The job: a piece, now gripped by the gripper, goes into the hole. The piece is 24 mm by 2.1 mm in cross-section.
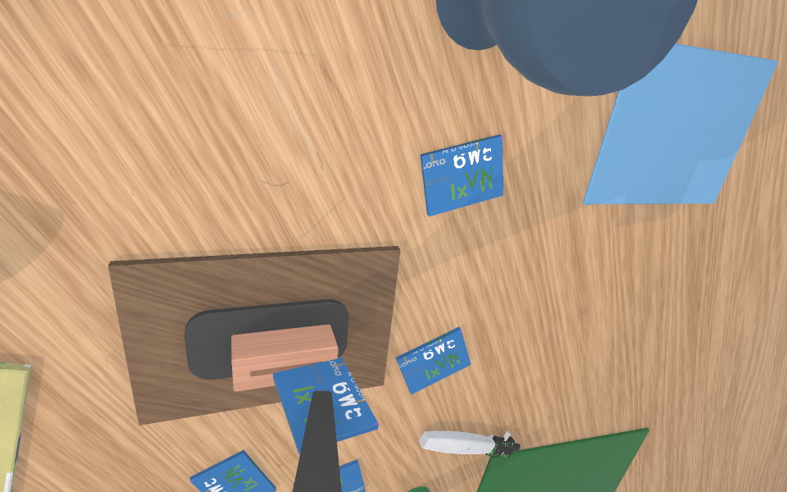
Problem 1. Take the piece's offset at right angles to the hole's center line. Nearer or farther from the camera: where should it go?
farther
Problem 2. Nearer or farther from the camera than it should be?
nearer
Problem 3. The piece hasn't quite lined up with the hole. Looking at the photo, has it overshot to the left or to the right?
It has overshot to the right.
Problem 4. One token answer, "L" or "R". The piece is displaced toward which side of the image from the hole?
R
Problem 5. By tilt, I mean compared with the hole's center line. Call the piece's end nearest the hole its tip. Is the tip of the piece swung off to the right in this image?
No.
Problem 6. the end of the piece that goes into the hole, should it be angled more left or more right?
right
